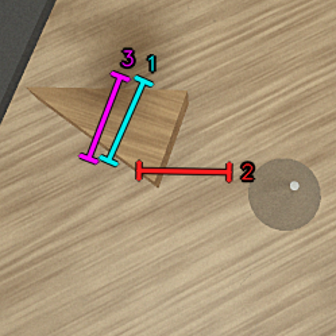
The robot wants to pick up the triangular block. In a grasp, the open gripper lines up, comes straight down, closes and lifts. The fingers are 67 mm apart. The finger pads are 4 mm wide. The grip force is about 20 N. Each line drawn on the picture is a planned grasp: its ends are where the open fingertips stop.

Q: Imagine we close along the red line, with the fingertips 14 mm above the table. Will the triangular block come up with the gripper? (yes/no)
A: no
